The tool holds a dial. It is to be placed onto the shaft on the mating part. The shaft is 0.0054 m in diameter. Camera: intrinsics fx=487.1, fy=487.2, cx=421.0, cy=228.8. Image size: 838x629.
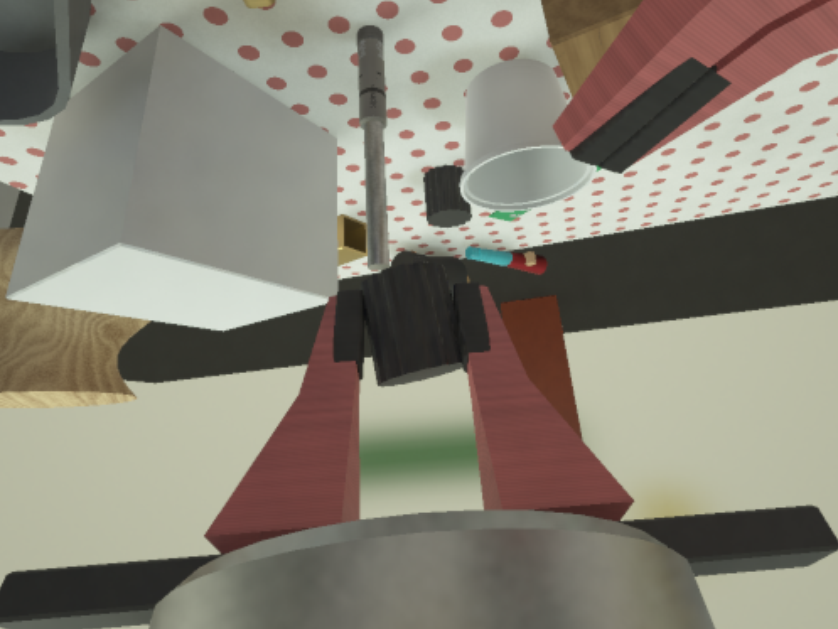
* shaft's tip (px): [378, 267]
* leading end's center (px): [402, 278]
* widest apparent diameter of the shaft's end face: 22 px
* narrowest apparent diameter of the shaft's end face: 7 px
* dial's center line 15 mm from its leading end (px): [416, 340]
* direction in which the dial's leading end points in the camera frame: [-0.22, -0.90, 0.38]
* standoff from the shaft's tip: 3.7 mm
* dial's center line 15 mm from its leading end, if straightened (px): [406, 342]
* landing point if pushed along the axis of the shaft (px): [401, 263]

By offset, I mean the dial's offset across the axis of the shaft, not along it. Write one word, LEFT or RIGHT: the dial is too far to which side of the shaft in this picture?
RIGHT

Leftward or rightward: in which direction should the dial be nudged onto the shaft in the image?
Leftward

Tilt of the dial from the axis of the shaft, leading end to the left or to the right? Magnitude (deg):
9° left

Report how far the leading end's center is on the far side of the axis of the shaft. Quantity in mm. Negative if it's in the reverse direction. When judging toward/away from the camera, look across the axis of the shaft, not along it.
-1.9

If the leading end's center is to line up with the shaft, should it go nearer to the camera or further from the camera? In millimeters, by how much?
1.9 mm further

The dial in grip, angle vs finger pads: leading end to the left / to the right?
left
